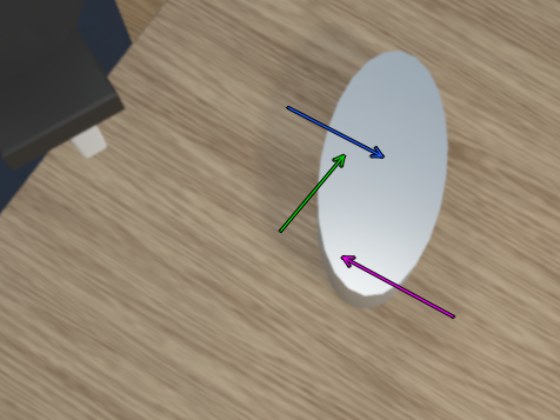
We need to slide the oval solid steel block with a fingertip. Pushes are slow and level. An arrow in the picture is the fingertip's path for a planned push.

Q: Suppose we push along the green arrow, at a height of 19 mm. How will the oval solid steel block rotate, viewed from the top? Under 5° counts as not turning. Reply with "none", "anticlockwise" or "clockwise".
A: clockwise
